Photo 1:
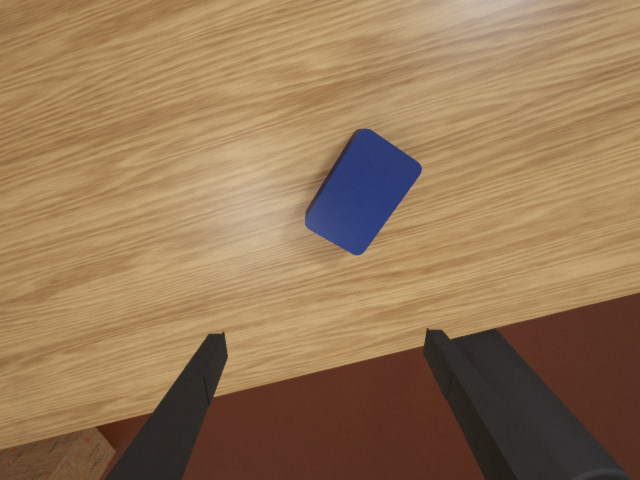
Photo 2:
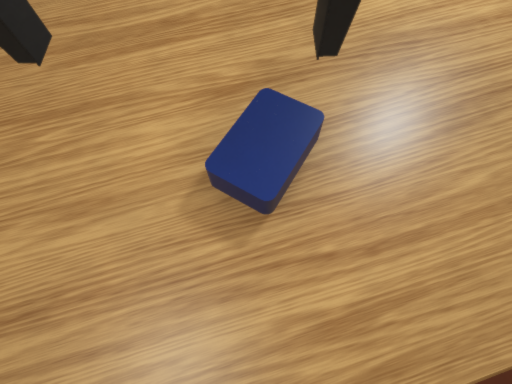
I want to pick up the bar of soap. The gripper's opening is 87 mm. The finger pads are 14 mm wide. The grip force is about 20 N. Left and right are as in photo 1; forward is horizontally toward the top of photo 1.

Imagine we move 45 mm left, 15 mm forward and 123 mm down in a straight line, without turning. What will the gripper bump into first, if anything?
The bar of soap
